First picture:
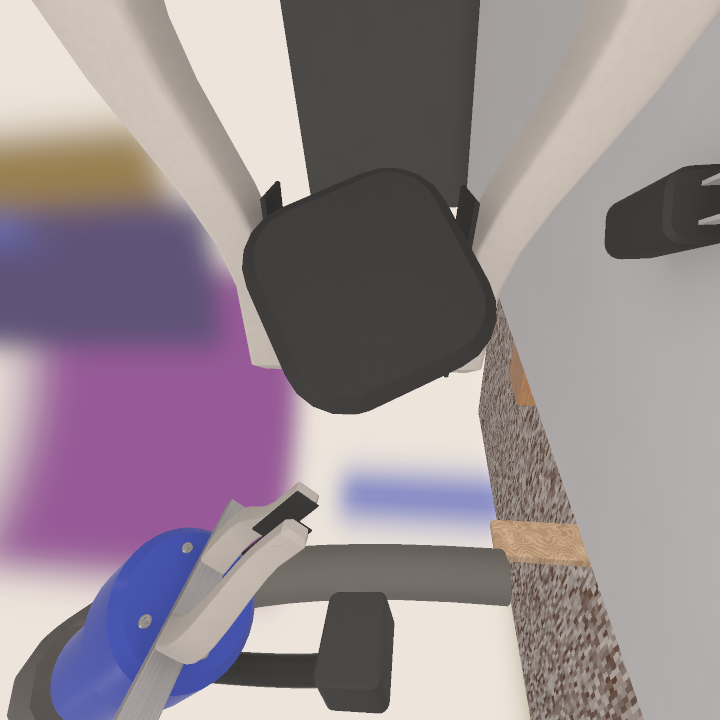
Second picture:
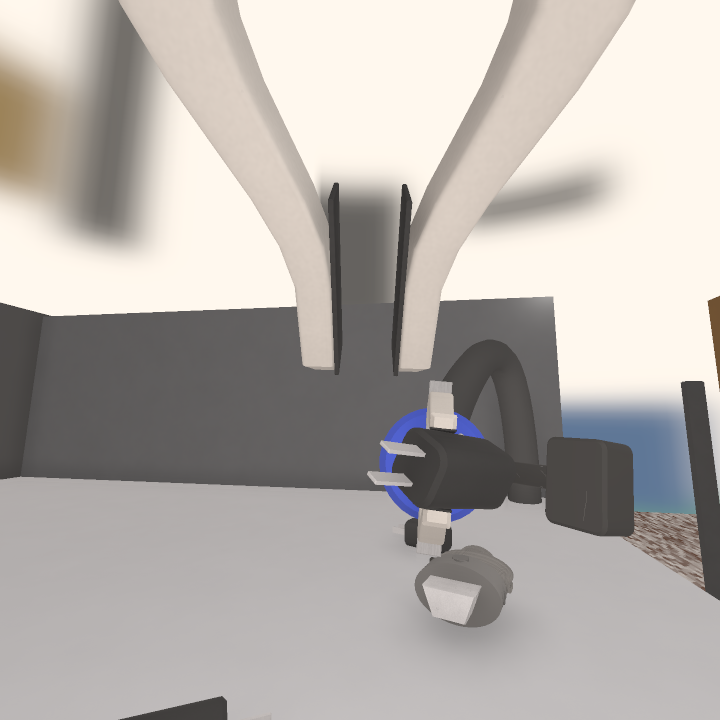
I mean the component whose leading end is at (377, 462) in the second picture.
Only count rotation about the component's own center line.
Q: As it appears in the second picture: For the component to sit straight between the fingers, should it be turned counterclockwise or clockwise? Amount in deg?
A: Counterclockwise, 26°
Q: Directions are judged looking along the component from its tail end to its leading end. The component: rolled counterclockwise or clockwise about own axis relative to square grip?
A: Counterclockwise
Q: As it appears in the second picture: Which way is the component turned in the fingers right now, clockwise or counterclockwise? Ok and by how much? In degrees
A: Clockwise, 26°
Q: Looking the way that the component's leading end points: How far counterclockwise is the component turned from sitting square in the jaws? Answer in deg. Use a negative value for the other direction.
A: 26
